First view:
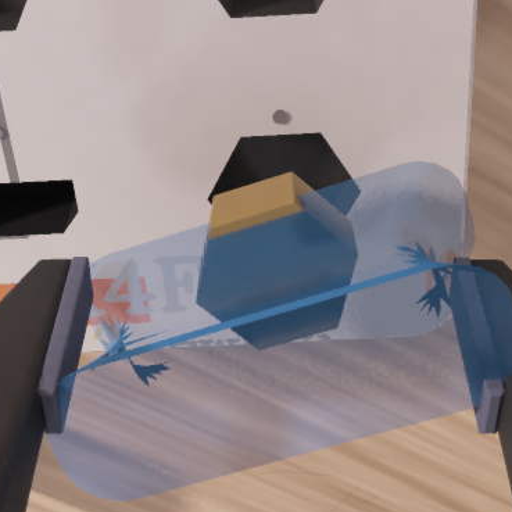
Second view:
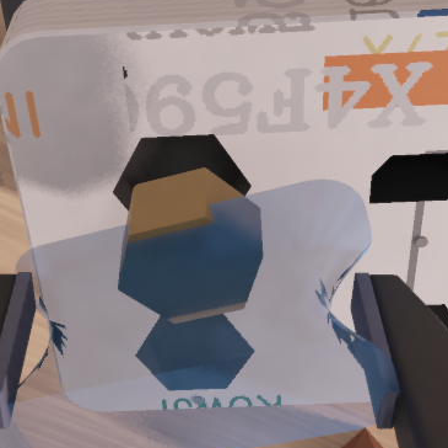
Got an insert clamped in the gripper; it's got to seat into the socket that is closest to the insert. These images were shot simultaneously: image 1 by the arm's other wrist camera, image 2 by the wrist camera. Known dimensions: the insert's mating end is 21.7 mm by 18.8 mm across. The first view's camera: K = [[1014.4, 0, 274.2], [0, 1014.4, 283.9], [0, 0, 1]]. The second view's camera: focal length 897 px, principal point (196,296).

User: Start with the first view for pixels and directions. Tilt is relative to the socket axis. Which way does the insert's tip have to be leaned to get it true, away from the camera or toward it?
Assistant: Toward
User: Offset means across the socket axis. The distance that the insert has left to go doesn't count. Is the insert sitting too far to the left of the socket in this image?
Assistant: Yes
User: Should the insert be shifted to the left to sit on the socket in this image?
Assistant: No
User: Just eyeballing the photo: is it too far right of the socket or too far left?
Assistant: It's too far left.
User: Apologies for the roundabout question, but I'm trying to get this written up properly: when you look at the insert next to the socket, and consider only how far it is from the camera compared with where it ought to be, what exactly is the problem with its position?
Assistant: It's too far from the camera
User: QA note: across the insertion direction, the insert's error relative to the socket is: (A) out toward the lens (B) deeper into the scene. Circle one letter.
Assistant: B
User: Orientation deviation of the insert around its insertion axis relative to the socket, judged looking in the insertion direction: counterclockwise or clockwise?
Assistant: counterclockwise
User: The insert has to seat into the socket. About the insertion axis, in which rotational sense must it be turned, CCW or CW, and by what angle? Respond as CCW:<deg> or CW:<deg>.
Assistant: CW:15
